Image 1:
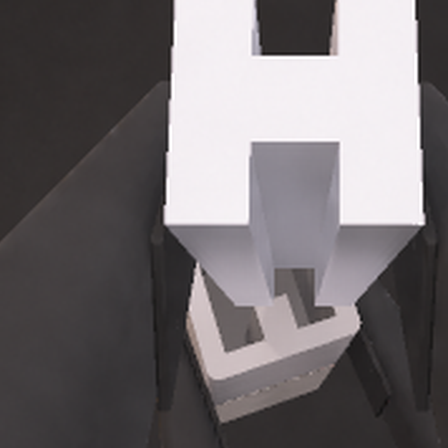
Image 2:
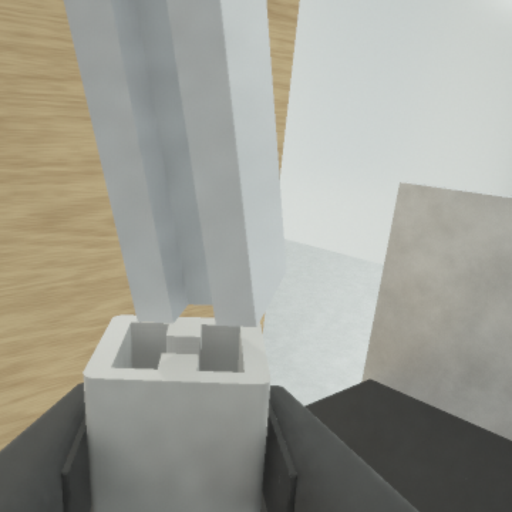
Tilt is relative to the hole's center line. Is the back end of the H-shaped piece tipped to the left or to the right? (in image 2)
left
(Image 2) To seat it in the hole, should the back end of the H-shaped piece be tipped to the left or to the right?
right
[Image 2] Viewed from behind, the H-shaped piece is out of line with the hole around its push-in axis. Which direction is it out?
Clockwise
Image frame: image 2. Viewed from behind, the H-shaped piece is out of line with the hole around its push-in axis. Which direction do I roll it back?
Counterclockwise
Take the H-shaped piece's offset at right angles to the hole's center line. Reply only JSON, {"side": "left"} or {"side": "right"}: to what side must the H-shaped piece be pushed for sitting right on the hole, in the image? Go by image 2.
{"side": "left"}
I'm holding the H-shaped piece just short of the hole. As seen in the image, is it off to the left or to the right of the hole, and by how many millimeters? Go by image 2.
To the right, 6.3 mm
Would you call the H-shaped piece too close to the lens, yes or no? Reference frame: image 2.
No
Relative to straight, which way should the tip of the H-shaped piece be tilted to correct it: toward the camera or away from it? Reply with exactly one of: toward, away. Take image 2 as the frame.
toward
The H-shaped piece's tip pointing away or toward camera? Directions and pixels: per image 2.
away
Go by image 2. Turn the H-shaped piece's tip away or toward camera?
toward
